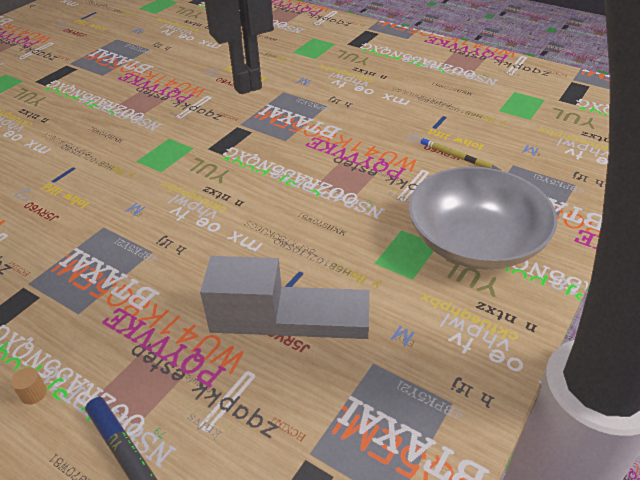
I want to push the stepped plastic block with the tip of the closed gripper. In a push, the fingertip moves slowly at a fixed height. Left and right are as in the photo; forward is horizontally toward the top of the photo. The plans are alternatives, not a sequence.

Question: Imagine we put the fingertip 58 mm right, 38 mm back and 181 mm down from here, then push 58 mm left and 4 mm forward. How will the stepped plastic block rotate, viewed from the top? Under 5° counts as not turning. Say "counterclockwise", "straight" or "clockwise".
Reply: straight

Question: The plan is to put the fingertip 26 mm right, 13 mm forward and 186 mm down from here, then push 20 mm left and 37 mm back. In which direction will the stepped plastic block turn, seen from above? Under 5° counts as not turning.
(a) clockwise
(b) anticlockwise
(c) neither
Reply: c

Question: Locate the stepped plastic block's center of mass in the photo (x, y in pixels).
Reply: [267, 300]
